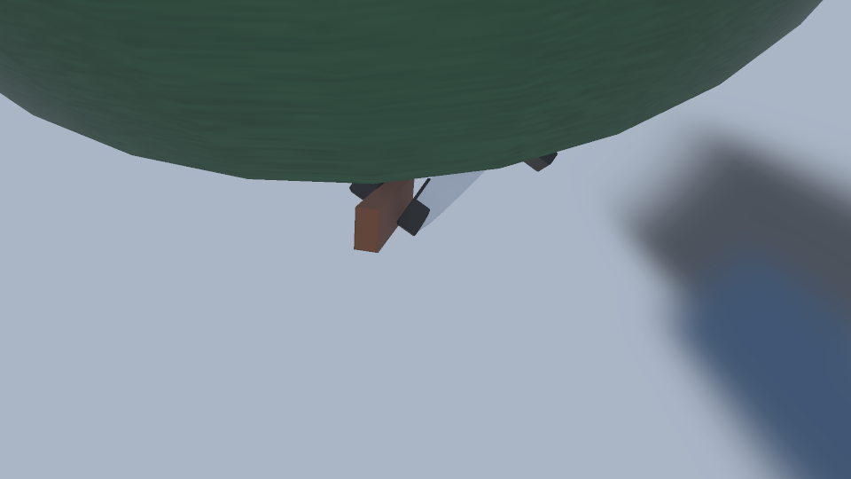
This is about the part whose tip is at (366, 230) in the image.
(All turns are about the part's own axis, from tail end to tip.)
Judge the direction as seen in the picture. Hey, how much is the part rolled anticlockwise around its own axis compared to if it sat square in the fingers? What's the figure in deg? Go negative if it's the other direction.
+28.9

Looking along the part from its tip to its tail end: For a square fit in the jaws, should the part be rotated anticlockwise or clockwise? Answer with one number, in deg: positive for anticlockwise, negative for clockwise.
-28.9

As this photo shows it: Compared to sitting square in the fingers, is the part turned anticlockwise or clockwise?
Anticlockwise

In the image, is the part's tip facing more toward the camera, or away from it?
Toward

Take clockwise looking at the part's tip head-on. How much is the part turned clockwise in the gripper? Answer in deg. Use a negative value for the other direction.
-28.9
